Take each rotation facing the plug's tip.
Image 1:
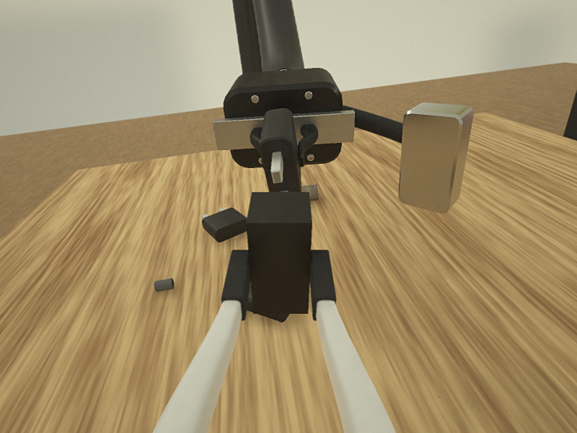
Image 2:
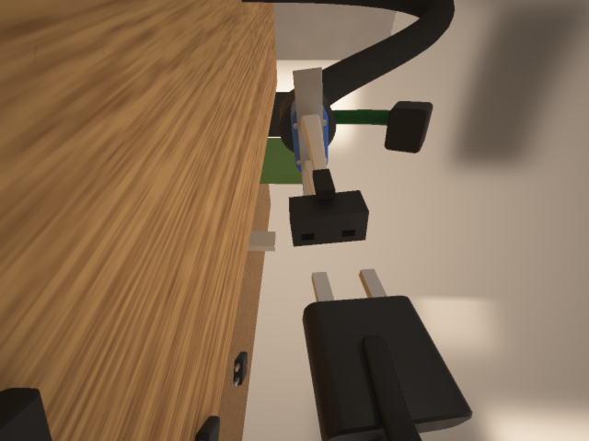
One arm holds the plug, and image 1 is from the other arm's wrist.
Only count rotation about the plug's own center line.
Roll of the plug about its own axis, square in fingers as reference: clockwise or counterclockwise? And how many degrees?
5° counterclockwise
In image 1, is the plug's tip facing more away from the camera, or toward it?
Toward
